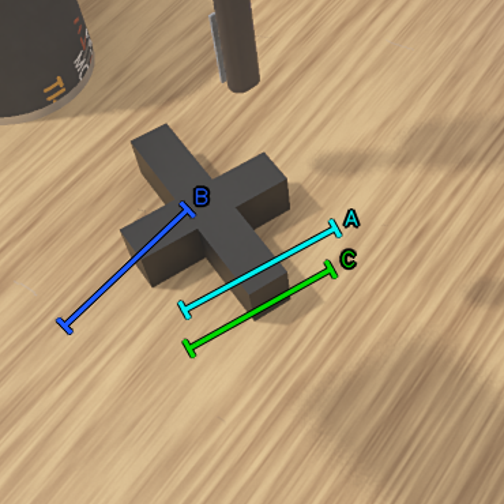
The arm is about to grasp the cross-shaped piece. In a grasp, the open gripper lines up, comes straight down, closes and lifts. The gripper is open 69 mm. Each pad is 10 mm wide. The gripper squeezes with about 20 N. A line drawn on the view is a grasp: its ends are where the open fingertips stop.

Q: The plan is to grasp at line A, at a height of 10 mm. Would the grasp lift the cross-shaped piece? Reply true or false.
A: true
